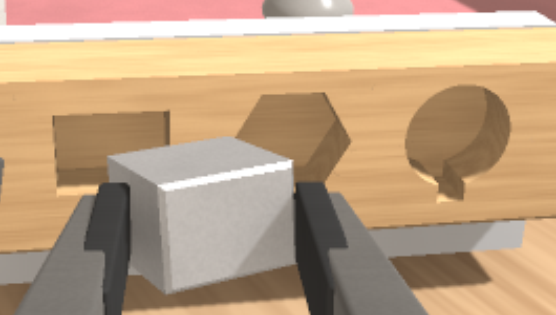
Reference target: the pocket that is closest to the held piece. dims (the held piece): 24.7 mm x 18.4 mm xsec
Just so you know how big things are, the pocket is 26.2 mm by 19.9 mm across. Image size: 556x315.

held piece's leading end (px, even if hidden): [171, 192]
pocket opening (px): [113, 153]
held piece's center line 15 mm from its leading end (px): [204, 211]
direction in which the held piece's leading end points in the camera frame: [-0.44, -0.16, 0.88]
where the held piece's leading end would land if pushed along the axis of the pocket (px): [153, 117]
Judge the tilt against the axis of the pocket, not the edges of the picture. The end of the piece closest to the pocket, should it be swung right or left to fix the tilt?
It should be swung right.
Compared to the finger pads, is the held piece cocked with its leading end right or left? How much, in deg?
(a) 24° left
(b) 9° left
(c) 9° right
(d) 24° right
a
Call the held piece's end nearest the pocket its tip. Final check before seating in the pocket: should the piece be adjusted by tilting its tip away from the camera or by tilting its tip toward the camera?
It should be adjusted by tilting its tip 10° toward the camera.
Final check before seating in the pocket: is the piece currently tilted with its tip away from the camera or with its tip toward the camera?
It is tilted with its tip 10° away from the camera.
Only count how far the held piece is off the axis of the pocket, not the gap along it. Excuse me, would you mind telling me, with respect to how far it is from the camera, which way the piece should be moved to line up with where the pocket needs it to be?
Farther from the camera
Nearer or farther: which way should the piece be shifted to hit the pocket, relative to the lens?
Farther
